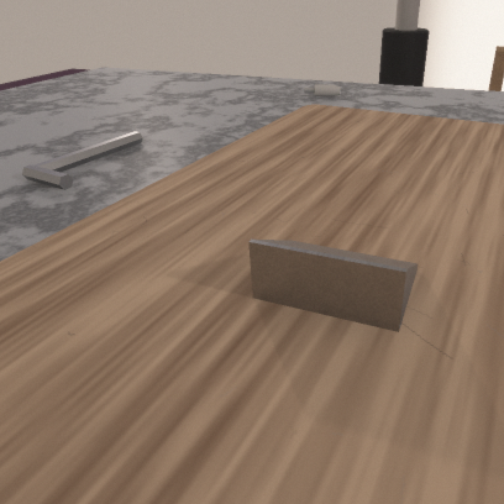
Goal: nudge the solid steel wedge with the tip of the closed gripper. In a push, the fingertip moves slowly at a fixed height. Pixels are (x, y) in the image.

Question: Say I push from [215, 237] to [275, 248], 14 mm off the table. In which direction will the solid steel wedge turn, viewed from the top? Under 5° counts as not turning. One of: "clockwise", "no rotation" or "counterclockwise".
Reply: no rotation
